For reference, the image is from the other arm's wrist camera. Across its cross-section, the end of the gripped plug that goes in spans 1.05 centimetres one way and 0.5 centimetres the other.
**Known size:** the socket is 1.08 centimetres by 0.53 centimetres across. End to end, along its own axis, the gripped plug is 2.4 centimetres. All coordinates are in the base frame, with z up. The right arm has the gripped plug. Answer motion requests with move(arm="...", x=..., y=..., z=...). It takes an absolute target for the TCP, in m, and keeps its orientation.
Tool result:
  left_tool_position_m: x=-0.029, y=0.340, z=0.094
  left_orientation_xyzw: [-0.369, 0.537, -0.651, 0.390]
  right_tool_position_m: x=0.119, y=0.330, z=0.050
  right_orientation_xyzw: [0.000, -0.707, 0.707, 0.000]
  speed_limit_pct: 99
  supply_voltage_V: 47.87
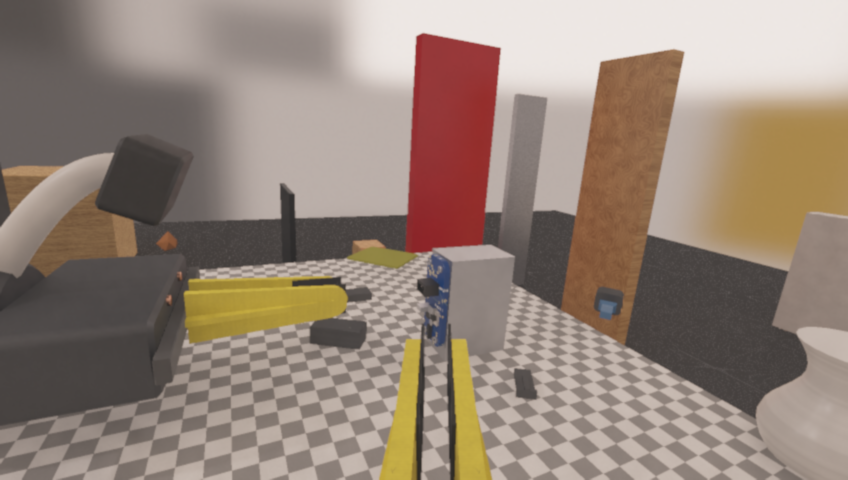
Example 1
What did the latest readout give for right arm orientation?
[0.000, -0.707, 0.707, 0.000]
